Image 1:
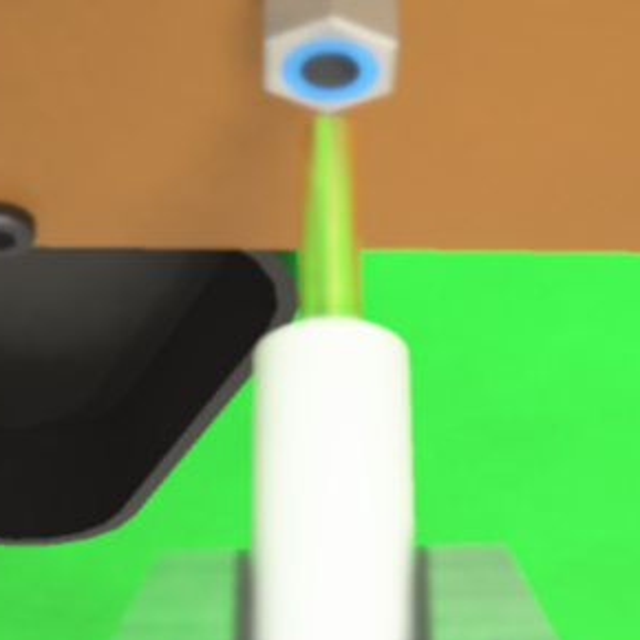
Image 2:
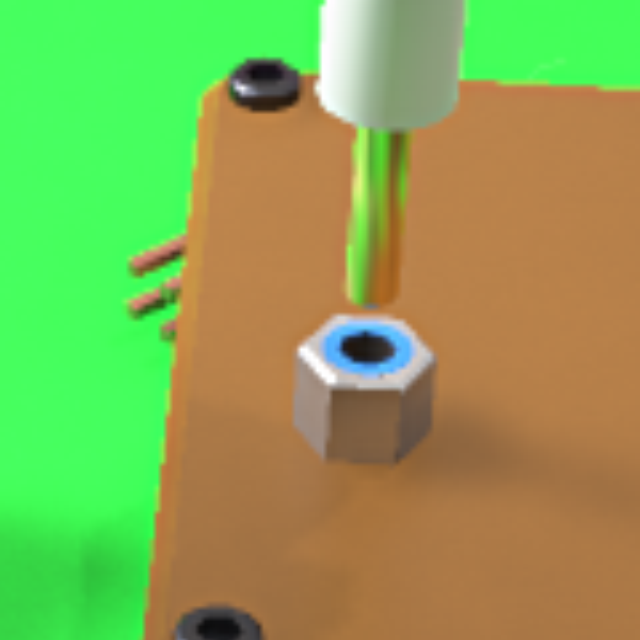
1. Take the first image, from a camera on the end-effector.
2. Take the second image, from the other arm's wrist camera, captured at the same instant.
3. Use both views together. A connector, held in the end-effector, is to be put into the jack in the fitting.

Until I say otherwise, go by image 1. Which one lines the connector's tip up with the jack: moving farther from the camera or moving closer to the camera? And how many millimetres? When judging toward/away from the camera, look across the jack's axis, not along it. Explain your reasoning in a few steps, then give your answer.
Image 1: leading end at [329, 126], jack at [330, 70]
Image 2: leading end at [371, 298], jack at [367, 348]
Let g be the gap along the axis, d the offset away from image 1's camera, and s the offset to the right in image 1
s ≈ -0.1 mm
In image 1 it looks 3.7 mm out along the axis: 0.79 g + 0.62 d = 3.7
In image 2 it looks 0.0 mm across the axis (right is positive): 1.0 d - 0.06 s = 0.0
Solving: g = 4.7 mm, d = 0.0 mm
Answer: 0.0 mm
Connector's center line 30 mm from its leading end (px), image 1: [332, 530]
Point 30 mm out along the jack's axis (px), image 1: [334, 460]
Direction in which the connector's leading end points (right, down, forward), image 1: [-0.01, -0.92, 0.40]
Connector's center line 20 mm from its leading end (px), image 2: [389, 69]
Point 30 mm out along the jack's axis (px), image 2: [395, 5]
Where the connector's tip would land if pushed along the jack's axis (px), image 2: [367, 349]
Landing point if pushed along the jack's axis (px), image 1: [328, 70]
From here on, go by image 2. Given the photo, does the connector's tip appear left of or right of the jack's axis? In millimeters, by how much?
0.0 mm
